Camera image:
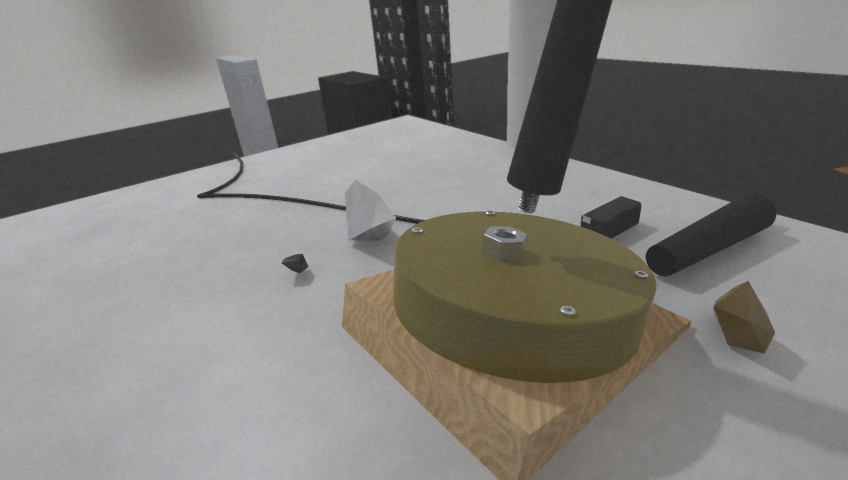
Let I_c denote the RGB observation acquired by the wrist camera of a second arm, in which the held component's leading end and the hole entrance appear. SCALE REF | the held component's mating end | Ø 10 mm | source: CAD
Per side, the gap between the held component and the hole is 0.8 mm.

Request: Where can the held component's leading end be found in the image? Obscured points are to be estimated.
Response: [526, 209]
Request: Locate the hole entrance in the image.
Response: [505, 233]
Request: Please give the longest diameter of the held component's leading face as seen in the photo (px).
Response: 18
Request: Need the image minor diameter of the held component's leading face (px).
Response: 7
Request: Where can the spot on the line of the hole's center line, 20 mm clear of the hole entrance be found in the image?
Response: [510, 198]
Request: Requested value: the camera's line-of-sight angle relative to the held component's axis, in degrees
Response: 67
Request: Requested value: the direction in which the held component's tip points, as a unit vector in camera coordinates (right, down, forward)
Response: [-0.14, 0.86, 0.49]
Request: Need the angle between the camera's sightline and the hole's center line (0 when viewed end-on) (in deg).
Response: 69
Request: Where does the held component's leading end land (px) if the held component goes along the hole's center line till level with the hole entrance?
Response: [523, 230]
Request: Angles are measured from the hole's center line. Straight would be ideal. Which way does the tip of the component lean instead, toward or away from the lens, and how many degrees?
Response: Away from the lens, 5°
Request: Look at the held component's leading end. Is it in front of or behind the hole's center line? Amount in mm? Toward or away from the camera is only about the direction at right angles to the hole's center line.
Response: 9.1 mm behind
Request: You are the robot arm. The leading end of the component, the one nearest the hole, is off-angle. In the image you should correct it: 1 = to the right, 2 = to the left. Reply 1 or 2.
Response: 1
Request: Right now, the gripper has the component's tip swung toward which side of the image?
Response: Left
